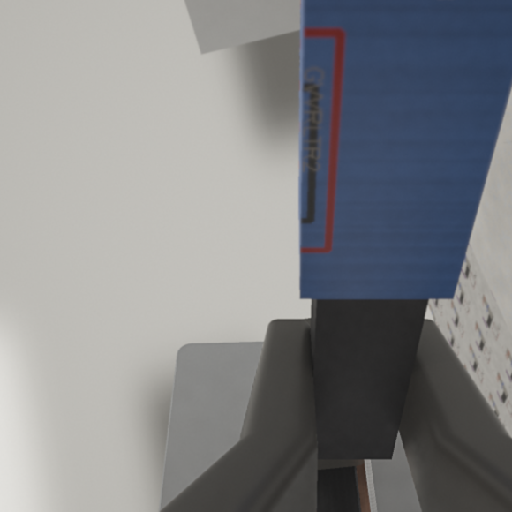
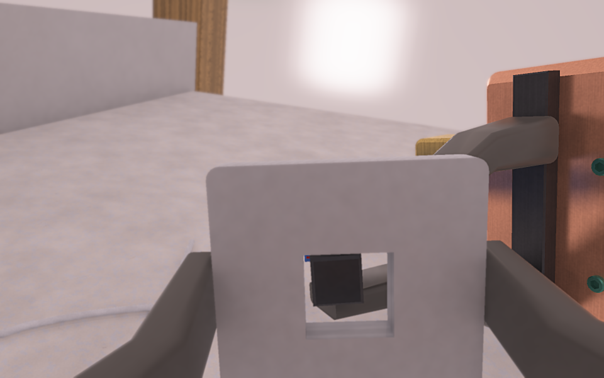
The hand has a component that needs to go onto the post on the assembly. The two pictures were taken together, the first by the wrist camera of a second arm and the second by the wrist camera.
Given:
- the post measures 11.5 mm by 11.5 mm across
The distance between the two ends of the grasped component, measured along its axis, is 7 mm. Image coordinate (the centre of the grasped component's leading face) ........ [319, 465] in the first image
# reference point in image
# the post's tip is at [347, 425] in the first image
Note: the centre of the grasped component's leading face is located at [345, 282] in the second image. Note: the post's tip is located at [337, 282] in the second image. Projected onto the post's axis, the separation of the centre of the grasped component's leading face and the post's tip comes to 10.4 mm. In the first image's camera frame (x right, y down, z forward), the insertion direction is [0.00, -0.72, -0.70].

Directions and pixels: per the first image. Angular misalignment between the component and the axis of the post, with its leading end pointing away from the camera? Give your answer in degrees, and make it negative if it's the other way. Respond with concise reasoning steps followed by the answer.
Leading end at [319, 465]
10 mm back along its center line: [317, 492]
If it were straight, that would be at [317, 493]
The difference has a component of 0.7 px away from the camera
At about 5.77 px/mm, that's 0.7 / 5.77 = 0.1 mm
Its back end leans asin(0.1 / 10) = 1° that way, so its leading end points towards the camera
Answer: -1

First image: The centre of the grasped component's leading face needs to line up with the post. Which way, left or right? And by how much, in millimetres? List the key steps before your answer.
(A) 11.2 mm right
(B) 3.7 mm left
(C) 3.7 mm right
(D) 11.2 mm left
Leading end at [319, 465], post at [347, 425]
Gap along the axis ≈ 10.4 mm
Pushed straight on, it lands at [321, 431]
Its miss has a component of 25.2 px left
Scale that way ≈ 6.84 px/mm
Offset = 25.2 / 6.84 = 3.7 mm
Answer: C

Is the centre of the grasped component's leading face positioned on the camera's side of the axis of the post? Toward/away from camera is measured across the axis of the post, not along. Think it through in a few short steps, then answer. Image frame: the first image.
The first image: leading end at [319, 465], post at [347, 425]
The second image: leading end at [345, 282], post at [337, 282]
Let g be the gap along the axis, d the offset away from the first image's camera, and s the offset to the right in the first image
s ≈ -3.7 mm
In the first image it looks 6.7 mm out along the axis: 0.5 g - 0.86 d - 0.03 s = 6.7
In the second image it looks 1.6 mm across the axis (right is positive): -1.0 d - 0.01 s = 1.6
Solving: g = 10.5 mm, d = -1.6 mm
Answer: Yes

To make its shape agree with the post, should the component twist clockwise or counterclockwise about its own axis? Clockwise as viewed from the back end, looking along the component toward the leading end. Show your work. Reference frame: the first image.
Across its leading end, its midline runs from [162, 470] to [474, 460]
Matched to the post, that would run from [163, 465] to [475, 465]
So it's rolled about 2° clockwise
Answer: Counterclockwise

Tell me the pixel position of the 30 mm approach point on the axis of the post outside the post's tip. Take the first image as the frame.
[337, 510]

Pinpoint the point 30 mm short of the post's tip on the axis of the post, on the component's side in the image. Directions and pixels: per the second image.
[352, 354]

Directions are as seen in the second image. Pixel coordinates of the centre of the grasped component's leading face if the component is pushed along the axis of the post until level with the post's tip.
[341, 265]

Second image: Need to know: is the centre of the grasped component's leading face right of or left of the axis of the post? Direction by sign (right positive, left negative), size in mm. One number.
+1.7

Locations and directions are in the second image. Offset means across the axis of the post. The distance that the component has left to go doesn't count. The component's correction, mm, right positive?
-1.7 mm
